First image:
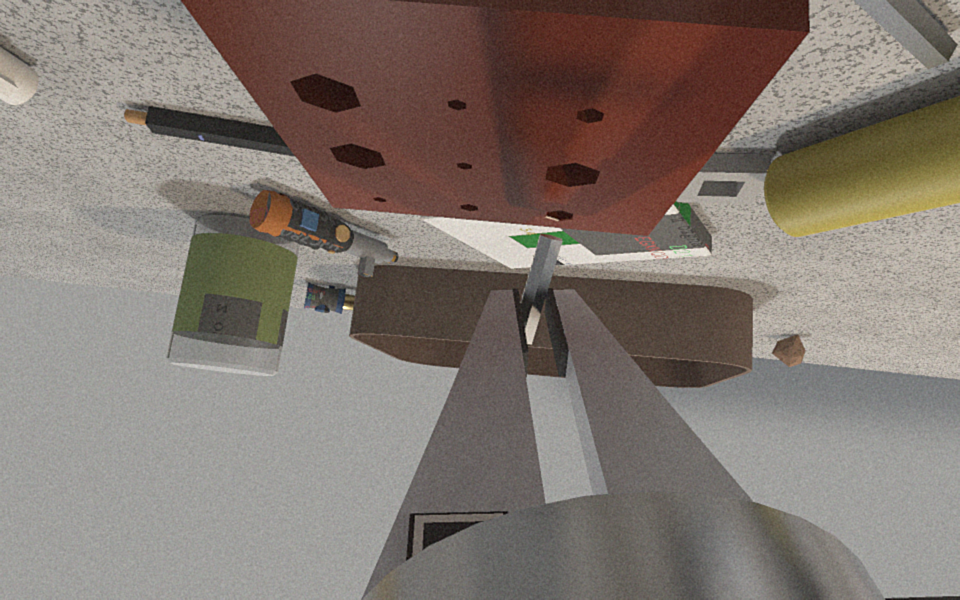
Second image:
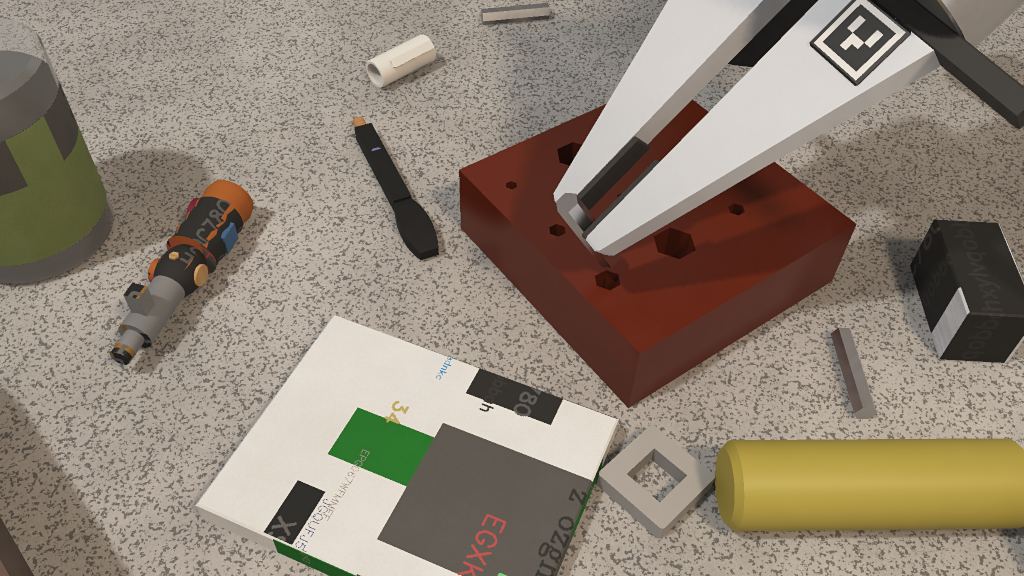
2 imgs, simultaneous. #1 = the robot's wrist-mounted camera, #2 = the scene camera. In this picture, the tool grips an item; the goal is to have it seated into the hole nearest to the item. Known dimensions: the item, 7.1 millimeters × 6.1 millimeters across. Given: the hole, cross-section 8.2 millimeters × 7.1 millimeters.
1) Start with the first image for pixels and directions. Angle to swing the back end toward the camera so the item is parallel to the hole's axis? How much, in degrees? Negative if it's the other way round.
28
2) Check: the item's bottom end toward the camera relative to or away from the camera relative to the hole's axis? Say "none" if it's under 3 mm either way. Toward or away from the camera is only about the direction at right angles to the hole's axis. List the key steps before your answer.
The first image: tip at (551, 237), hole at (559, 215)
The second image: tip at (609, 258), hole at (607, 279)
Let g be the gap along the axis, d the offset away from the first image's camera, and s the offset to the right in the first image
s ≈ -1.9 mm
In the first image it looks 5.9 mm out along the axis: 0.94 g + 0.35 d = 5.9
In the second image it looks 6.5 mm out along the axis: 0.67 g - 0.57 d - 0.48 s = 6.5
Solving: g = 6.9 mm, d = -1.7 mm
Final answer: none
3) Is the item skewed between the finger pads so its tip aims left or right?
Right
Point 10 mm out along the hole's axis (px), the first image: (557, 250)
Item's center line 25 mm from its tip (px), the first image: (526, 320)
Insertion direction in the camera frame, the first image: [0.10, -0.97, 0.20]
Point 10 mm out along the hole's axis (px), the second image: (611, 257)
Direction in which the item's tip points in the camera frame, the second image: [0.46, 0.47, 0.75]
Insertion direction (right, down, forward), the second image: [-0.02, 0.65, 0.76]
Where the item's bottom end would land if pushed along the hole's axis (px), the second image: (607, 273)
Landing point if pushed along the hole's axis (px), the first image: (553, 213)
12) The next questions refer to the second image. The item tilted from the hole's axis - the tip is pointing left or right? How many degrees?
Right, 27°
